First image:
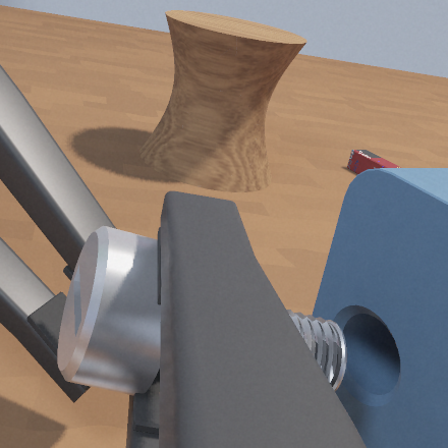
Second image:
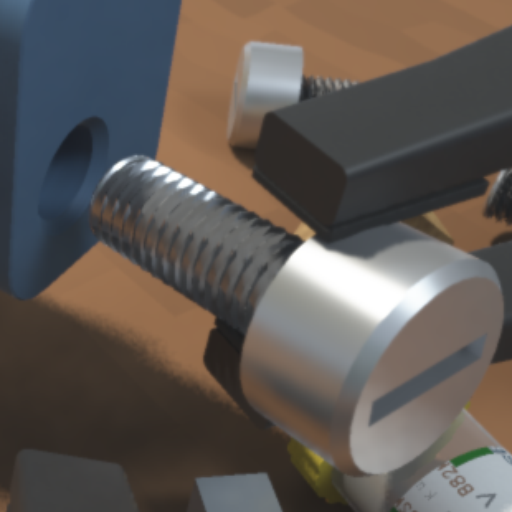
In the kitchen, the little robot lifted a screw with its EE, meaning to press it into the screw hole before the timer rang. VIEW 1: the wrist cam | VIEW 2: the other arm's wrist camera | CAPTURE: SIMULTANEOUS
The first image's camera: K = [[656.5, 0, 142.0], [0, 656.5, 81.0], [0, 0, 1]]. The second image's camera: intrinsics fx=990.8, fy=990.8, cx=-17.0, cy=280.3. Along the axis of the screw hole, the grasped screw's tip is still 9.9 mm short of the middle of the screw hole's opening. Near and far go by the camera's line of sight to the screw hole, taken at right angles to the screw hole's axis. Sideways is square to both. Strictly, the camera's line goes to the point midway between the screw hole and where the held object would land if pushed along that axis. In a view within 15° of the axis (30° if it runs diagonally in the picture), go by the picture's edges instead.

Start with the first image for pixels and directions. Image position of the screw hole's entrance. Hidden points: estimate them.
(362, 354)

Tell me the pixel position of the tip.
(328, 358)

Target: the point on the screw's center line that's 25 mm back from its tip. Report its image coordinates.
(222, 333)

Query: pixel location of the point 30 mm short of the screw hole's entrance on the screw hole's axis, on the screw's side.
(254, 374)

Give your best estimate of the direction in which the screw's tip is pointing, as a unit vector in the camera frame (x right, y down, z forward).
[0.94, 0.29, 0.18]

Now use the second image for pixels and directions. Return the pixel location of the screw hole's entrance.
(74, 177)

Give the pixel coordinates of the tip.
(124, 199)

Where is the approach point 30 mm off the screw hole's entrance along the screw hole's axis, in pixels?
(239, 248)

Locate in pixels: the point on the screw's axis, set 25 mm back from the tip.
(236, 265)

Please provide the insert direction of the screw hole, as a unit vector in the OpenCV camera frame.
[-0.79, -0.41, 0.45]

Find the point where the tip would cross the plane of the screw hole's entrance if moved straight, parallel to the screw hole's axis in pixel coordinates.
(73, 177)

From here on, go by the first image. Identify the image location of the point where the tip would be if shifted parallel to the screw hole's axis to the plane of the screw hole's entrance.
(361, 352)

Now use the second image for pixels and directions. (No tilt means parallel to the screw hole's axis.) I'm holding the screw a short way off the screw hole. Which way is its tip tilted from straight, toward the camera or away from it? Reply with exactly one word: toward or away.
away

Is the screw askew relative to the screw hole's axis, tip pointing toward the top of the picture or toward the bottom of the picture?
up

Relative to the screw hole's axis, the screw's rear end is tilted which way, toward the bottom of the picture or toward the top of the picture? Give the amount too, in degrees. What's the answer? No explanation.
down, 5.2 deg

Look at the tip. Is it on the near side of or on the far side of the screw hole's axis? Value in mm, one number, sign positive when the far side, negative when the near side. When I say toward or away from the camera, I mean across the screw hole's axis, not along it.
-0.5

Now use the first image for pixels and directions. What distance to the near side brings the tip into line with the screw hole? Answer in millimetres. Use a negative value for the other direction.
+0.1

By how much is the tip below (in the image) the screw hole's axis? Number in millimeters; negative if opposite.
-0.5

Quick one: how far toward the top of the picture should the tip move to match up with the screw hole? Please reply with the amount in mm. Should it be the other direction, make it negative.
-0.5
